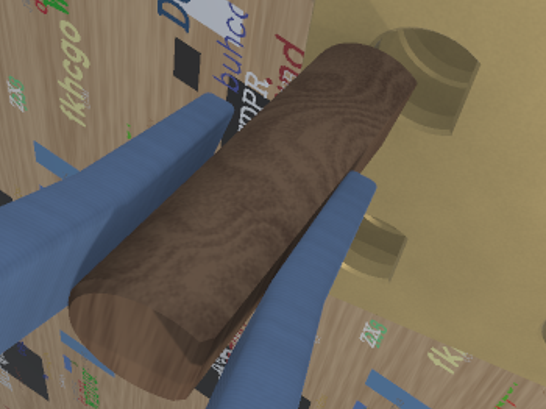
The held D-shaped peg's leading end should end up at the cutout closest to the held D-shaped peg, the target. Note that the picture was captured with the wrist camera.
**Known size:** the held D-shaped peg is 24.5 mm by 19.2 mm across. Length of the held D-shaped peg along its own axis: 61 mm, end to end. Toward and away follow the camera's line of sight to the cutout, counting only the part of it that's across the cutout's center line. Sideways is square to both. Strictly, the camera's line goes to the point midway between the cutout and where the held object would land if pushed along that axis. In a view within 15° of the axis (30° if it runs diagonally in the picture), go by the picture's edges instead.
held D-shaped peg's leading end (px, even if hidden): (371, 93)
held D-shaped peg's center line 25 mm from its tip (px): (301, 173)
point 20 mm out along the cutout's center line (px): (384, 153)
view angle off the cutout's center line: 45°
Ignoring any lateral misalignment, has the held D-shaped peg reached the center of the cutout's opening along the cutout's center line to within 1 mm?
yes
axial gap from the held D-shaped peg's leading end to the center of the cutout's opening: 1.0 mm
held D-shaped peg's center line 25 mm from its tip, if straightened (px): (308, 181)
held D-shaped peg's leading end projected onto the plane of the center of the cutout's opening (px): (373, 90)
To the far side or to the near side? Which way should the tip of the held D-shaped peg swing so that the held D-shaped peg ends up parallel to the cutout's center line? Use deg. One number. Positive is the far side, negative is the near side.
-2
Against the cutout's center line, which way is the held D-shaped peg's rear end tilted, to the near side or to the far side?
near side
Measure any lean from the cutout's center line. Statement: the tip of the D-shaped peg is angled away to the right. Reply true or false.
true
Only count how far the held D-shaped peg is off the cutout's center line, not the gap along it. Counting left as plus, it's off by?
8.0 mm
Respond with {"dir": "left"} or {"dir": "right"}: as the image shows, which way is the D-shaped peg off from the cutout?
{"dir": "left"}
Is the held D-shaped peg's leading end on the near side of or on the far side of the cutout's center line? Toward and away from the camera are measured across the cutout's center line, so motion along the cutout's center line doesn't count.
far side
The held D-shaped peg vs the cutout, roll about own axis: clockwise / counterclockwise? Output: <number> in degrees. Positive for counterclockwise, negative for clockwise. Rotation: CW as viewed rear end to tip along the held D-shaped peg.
-7
